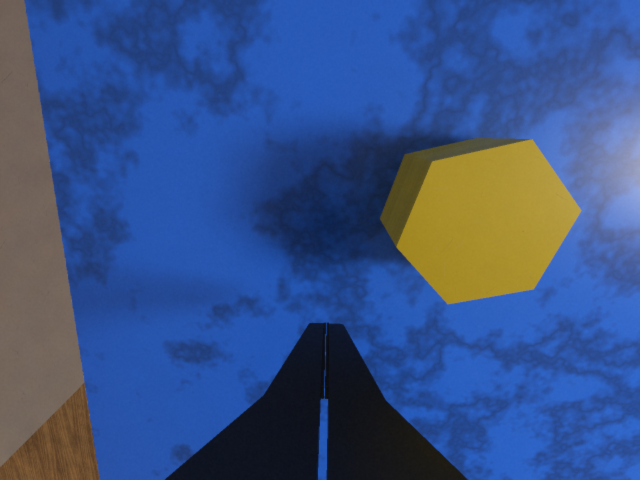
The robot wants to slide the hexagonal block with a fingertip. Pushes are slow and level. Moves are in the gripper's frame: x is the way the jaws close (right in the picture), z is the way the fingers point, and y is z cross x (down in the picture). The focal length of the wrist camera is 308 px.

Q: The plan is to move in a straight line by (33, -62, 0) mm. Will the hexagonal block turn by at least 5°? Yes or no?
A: Yes
